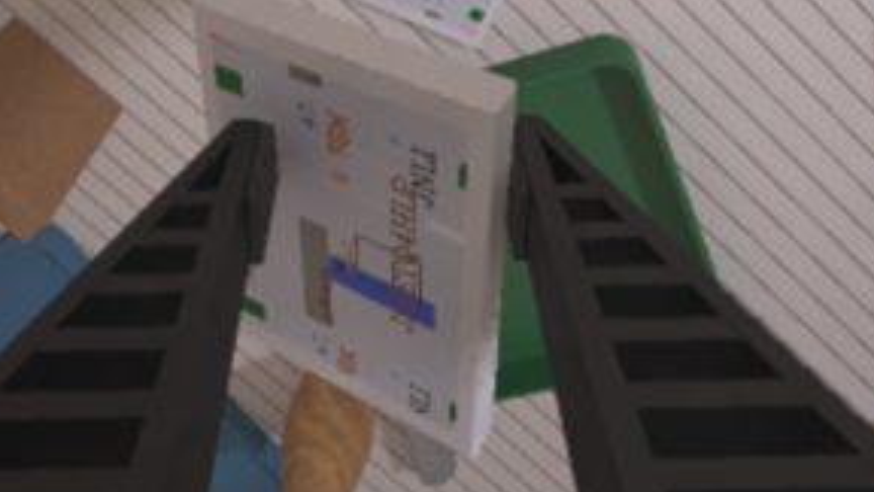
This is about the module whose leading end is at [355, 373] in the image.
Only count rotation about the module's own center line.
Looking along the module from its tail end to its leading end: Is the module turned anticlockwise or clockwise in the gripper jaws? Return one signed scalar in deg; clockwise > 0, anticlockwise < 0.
30.8
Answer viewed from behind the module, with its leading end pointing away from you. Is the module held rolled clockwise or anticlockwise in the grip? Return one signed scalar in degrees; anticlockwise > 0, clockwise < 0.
-30.8
